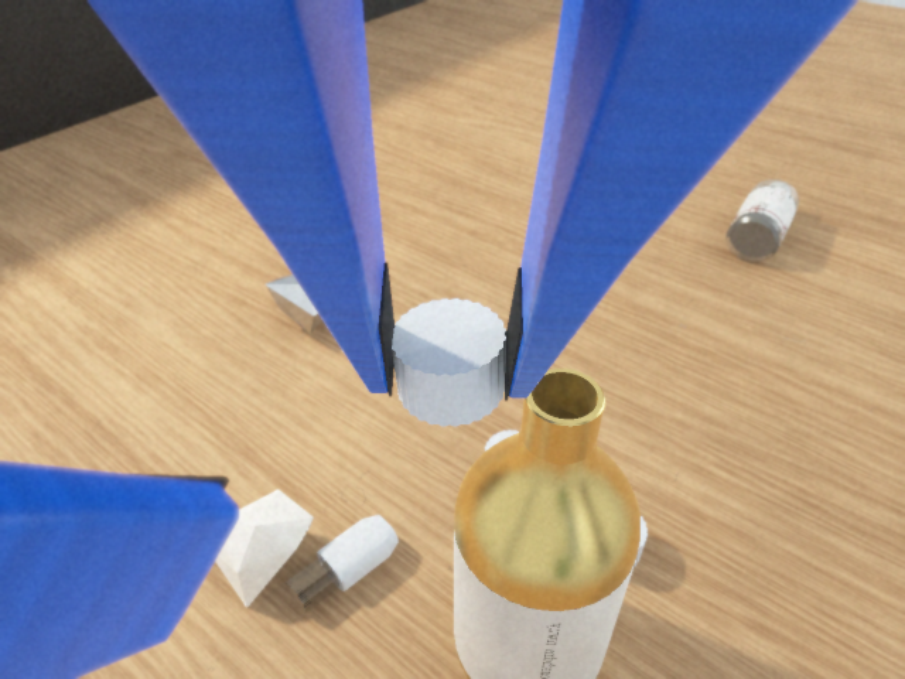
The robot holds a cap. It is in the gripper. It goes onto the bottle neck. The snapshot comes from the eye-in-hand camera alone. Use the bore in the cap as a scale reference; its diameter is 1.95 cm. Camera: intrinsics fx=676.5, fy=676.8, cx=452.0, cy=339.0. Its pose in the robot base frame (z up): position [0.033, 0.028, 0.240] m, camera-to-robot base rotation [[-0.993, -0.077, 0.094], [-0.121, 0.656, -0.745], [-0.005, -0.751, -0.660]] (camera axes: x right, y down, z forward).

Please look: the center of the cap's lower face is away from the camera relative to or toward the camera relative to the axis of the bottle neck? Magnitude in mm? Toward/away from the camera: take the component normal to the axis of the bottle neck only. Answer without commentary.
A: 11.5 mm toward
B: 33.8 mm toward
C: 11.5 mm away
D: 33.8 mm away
A
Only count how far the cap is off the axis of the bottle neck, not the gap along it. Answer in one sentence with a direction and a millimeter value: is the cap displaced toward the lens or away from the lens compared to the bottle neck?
It is displaced 11.5 mm toward the lens.
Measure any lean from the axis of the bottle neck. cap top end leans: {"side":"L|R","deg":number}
{"side":"L","deg":2}
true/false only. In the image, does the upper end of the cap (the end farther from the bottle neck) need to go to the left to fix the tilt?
false
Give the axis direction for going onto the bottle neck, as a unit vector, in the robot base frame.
[0.00, 0.00, -1.00]
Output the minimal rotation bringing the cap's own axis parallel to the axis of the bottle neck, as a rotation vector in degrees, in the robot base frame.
[1, -2, 0]
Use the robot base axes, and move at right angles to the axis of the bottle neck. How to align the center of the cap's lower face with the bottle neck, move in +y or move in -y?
-y
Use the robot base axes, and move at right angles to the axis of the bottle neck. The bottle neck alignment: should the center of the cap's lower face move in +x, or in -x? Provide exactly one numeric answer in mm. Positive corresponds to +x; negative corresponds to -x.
-25.5
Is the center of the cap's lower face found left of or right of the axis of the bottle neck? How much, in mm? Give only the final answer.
left, 25.6 mm
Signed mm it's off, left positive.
25.6 mm
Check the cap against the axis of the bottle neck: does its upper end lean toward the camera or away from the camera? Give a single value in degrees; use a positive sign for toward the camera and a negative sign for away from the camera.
1
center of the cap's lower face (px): [451, 385]
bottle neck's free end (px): [564, 394]
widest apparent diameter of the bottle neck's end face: 81 px
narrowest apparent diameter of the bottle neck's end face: 57 px
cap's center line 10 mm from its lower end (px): [449, 351]
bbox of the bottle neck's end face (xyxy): [524, 367, 605, 425]
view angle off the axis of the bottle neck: 45°
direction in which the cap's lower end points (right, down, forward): [0.05, 0.74, 0.67]
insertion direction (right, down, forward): [0.00, 0.75, 0.66]
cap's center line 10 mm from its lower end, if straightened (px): [451, 351]
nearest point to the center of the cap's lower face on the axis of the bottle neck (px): [570, 358]
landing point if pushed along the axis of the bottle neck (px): [451, 421]
